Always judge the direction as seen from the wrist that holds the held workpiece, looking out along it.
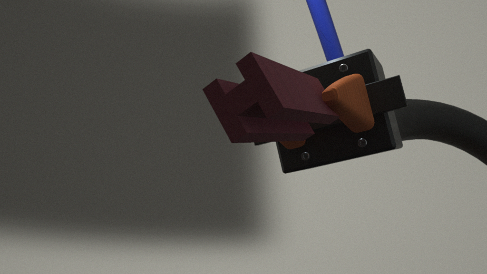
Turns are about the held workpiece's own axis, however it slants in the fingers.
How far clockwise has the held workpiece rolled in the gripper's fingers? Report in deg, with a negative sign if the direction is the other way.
+18
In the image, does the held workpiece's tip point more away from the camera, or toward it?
toward
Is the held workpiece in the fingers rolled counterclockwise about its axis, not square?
no
